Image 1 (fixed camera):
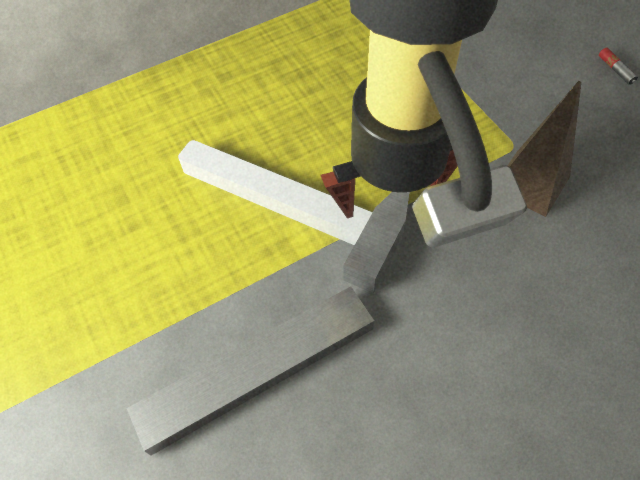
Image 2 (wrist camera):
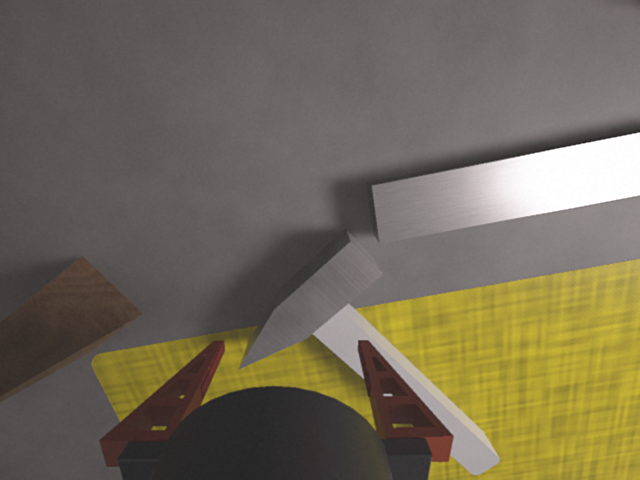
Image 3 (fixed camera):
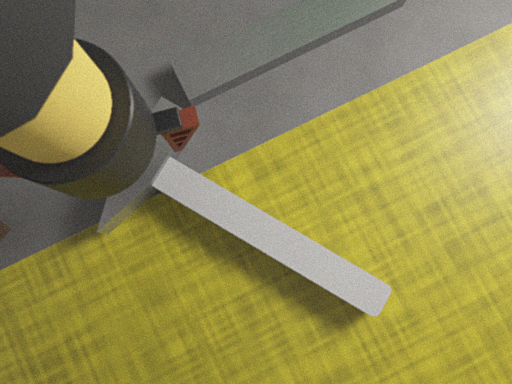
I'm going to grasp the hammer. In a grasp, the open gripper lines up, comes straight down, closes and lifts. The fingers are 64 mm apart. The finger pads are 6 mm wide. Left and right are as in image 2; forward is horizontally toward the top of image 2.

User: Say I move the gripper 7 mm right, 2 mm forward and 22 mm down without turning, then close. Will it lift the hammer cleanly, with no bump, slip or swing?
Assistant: No

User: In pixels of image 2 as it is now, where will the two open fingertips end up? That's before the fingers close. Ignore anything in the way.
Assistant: (249, 315) and (365, 315)

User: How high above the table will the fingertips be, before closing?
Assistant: 28 mm

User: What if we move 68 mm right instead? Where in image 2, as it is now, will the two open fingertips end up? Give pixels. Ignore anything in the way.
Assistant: (365, 343) and (495, 342)

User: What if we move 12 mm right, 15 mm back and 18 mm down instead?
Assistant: (258, 346) and (372, 346)
